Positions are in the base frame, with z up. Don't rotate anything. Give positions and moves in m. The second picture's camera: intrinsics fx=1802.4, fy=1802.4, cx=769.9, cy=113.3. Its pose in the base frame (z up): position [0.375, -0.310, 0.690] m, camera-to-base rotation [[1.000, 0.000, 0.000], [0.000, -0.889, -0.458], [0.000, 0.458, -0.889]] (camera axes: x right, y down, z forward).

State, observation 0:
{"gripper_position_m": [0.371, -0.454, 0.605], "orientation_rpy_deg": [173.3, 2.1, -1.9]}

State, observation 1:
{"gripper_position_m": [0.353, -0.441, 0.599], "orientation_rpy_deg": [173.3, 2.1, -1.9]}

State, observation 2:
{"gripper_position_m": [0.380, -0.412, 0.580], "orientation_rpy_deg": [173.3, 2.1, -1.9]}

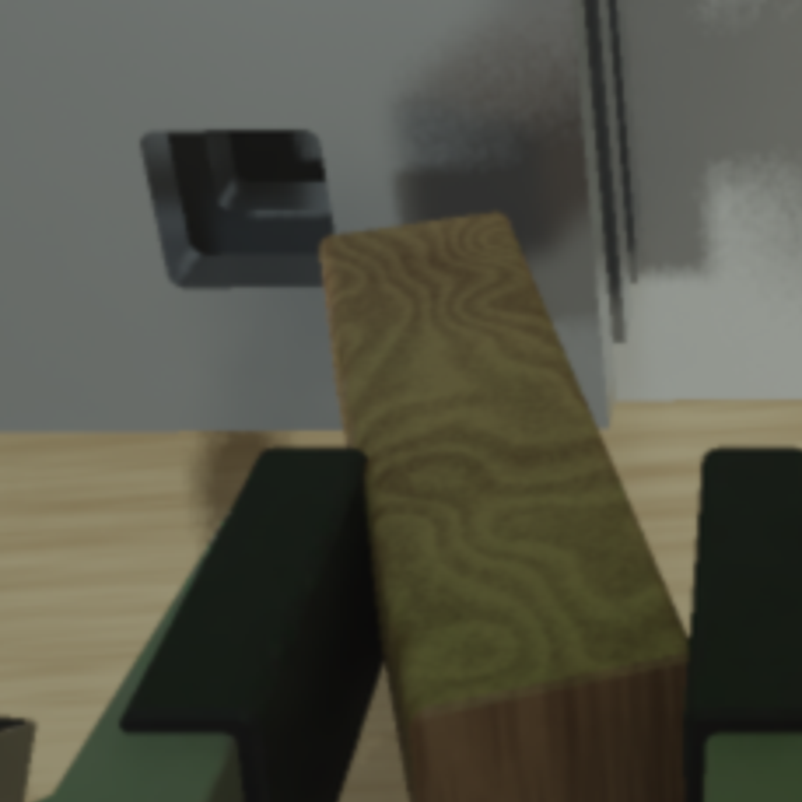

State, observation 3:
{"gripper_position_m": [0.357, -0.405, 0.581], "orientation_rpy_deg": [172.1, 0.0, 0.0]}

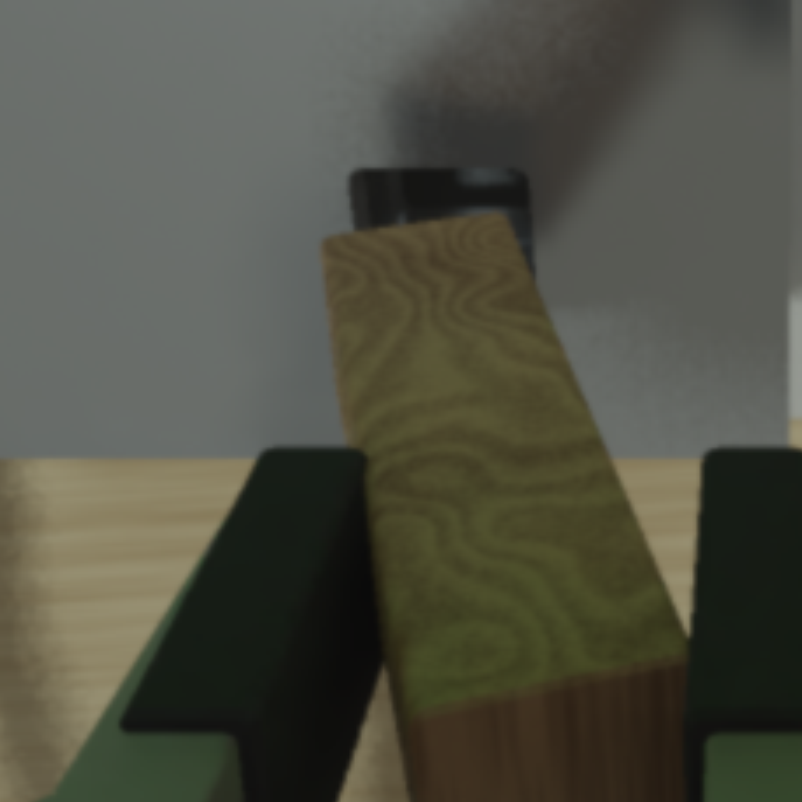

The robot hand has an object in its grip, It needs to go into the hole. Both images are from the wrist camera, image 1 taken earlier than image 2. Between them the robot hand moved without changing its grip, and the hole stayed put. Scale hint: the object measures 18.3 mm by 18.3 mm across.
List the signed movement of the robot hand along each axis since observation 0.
[-0.014, 0.049, -0.024]
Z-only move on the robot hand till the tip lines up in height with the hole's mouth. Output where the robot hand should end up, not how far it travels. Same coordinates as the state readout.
[0.357, -0.405, 0.567]
